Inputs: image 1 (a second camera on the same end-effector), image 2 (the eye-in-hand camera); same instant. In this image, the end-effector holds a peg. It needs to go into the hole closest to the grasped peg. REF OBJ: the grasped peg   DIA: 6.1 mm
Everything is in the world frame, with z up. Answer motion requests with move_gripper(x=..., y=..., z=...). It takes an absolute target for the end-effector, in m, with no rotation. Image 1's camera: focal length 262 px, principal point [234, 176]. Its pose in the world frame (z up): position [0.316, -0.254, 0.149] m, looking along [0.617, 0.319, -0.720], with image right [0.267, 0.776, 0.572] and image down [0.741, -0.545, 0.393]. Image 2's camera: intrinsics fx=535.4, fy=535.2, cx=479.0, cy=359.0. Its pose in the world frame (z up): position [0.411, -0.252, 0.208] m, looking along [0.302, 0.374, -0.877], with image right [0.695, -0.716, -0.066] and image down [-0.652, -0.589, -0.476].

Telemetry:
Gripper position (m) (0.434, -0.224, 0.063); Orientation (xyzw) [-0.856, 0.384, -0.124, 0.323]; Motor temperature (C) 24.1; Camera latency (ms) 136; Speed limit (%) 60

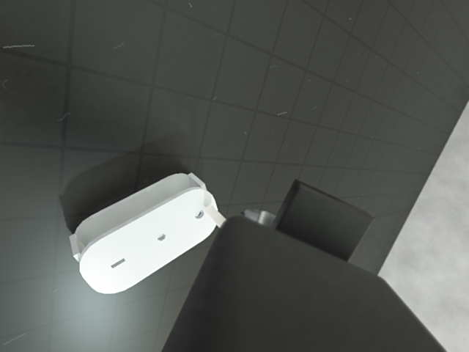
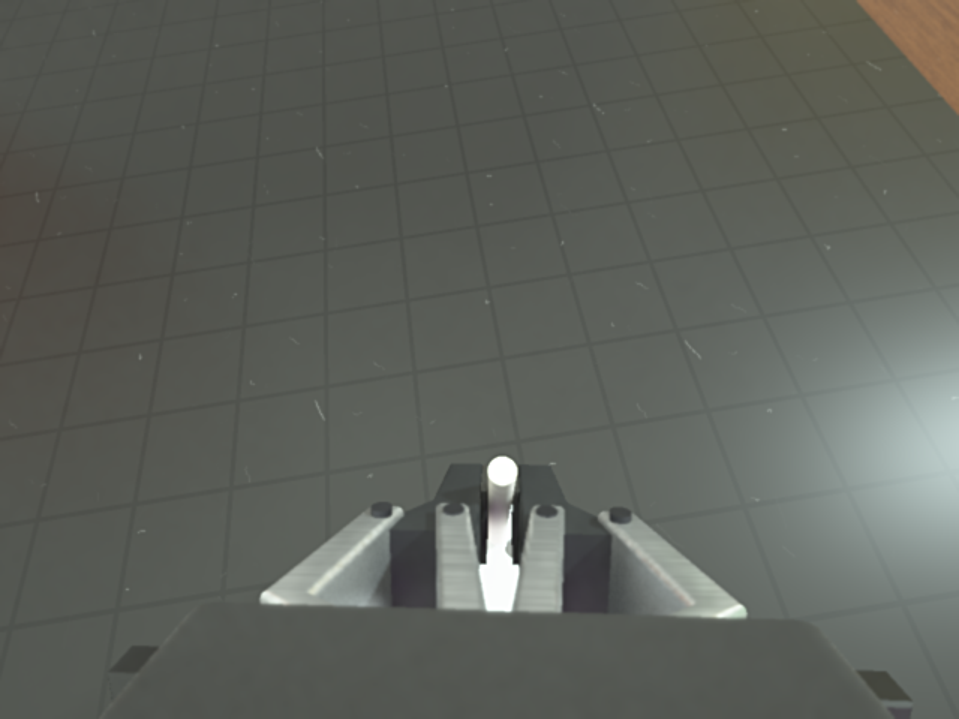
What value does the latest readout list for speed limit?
60%
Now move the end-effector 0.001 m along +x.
move_gripper(x=0.435, y=-0.224, z=0.063)
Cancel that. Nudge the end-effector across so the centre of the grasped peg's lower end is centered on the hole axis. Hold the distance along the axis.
move_gripper(x=0.435, y=-0.231, z=0.063)
